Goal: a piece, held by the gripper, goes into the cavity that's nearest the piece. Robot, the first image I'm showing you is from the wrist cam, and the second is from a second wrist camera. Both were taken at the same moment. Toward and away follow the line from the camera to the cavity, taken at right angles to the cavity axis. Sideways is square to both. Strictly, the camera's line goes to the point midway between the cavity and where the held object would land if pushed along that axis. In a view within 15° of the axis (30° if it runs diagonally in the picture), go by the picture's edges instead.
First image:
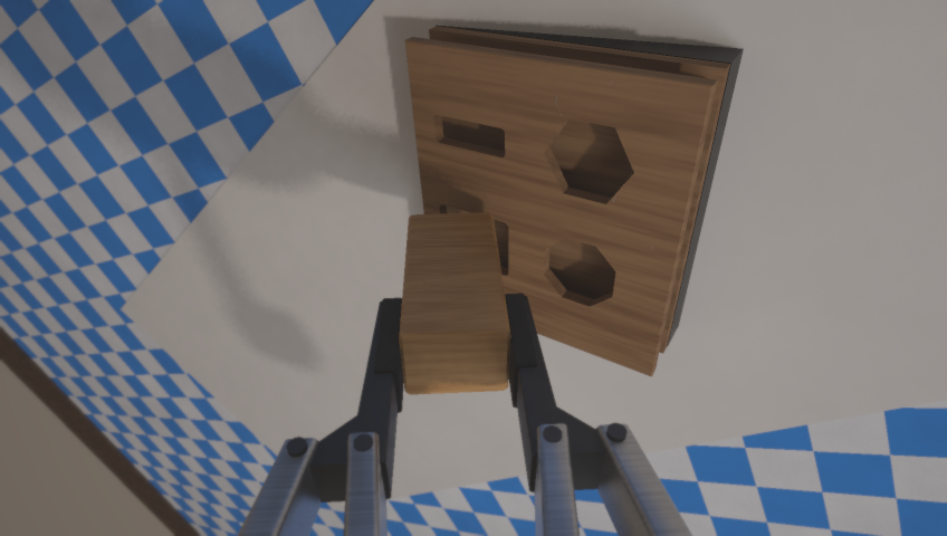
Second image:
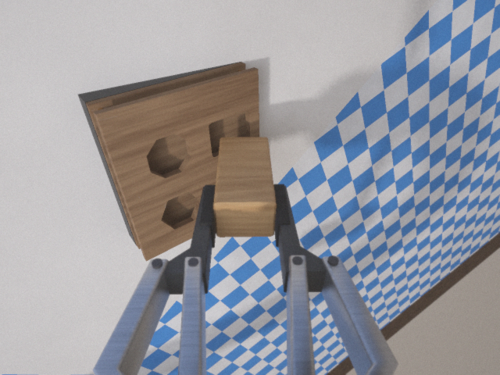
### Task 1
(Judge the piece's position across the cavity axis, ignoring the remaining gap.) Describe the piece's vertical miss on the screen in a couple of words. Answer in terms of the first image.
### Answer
Too far up

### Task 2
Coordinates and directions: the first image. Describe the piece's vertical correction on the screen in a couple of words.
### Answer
Move it down

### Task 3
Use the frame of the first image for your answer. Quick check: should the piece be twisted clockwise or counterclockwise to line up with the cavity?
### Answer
counterclockwise

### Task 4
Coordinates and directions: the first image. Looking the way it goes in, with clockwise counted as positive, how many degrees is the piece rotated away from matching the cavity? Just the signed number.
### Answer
+2

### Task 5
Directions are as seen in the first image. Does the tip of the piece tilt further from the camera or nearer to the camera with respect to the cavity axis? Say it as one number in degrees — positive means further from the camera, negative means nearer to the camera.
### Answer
25

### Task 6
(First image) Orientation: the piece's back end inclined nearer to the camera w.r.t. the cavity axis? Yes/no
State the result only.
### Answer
yes

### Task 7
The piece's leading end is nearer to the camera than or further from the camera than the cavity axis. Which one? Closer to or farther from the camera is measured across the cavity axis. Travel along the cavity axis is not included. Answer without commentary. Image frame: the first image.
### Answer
nearer

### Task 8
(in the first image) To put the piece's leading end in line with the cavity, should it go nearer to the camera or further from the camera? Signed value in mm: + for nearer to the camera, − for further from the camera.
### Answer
-6

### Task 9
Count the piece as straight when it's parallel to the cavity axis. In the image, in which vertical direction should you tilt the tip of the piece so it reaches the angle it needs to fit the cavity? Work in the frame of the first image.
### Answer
Down

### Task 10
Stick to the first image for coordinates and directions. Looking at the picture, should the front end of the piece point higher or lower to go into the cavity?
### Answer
lower

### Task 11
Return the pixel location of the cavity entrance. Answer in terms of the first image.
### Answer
(474, 240)

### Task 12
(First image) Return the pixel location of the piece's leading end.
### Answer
(451, 240)

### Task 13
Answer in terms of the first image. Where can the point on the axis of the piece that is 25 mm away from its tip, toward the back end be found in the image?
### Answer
(453, 280)

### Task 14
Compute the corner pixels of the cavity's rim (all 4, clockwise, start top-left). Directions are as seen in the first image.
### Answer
(439, 203), (508, 223), (508, 277), (443, 255)

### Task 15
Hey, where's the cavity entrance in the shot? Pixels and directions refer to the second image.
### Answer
(230, 134)

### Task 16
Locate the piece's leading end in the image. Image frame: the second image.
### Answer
(244, 152)

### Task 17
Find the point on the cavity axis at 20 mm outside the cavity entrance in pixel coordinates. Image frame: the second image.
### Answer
(247, 145)

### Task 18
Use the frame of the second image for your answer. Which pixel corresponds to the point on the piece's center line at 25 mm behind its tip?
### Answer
(244, 175)

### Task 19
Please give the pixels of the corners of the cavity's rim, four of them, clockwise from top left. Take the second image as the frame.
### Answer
(208, 124), (249, 109), (250, 143), (212, 158)

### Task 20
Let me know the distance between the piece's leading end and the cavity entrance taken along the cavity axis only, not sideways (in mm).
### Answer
14 mm

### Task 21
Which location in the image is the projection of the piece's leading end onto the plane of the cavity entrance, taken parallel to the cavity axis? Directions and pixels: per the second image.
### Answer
(232, 144)

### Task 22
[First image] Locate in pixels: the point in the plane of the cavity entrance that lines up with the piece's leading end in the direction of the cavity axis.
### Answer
(471, 222)

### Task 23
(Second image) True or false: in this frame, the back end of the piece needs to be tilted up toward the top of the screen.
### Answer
True

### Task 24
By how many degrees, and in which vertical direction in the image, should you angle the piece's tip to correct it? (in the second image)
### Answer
25° down

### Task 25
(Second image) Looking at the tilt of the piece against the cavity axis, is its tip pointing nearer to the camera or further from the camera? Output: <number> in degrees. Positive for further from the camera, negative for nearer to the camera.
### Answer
24
